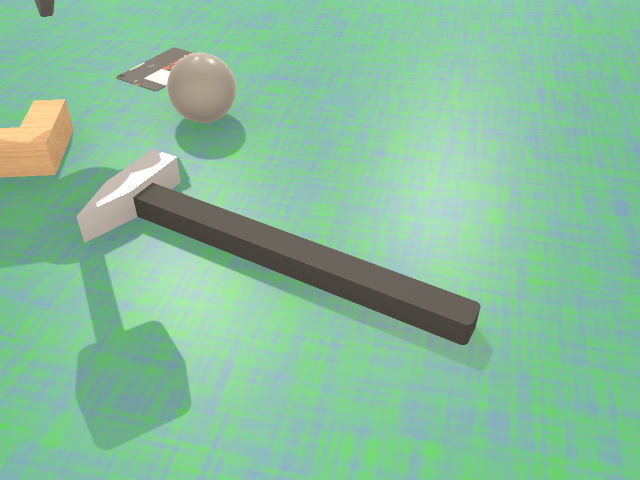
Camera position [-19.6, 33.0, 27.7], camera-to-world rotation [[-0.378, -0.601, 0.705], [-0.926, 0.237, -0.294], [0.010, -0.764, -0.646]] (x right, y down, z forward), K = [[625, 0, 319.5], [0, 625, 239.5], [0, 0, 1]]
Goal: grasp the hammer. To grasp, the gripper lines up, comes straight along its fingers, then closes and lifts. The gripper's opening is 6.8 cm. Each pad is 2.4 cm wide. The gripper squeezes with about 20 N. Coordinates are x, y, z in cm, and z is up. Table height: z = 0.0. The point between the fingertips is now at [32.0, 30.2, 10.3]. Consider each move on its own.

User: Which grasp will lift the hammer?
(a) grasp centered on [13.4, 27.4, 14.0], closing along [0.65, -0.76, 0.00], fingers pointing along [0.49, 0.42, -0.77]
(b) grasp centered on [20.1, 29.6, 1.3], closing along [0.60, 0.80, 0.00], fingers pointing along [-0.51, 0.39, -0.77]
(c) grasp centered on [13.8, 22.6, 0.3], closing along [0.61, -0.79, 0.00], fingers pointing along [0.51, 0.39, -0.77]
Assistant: (b)

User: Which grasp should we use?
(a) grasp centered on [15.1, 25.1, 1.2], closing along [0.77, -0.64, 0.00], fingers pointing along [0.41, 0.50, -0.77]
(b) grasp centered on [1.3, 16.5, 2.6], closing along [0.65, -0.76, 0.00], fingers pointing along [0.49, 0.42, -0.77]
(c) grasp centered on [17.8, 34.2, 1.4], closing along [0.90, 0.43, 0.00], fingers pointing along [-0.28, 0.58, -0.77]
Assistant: (c)

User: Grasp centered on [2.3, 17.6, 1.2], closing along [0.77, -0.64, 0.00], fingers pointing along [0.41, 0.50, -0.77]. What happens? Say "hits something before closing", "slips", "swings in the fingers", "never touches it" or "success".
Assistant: swings in the fingers

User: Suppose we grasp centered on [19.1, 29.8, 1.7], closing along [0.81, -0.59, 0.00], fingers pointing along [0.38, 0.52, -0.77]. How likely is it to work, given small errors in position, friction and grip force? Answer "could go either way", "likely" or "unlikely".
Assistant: could go either way
